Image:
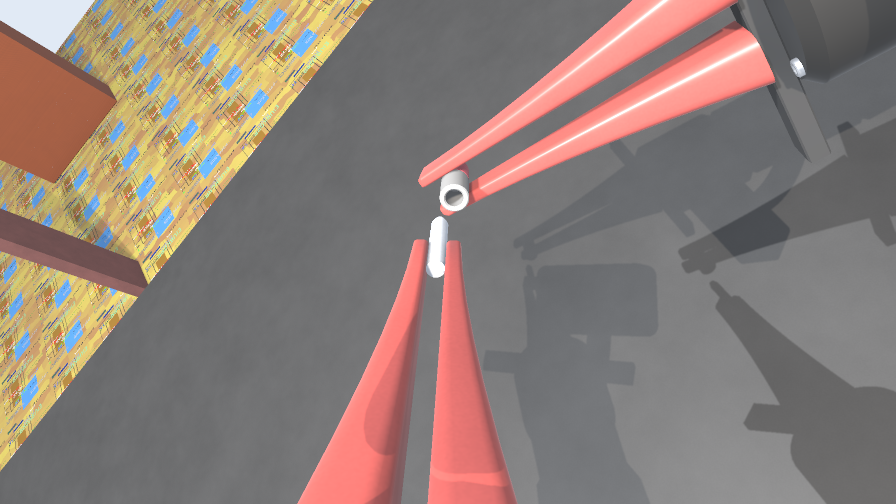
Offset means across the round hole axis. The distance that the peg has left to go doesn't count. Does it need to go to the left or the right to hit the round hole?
right
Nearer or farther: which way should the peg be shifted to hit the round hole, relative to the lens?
Nearer
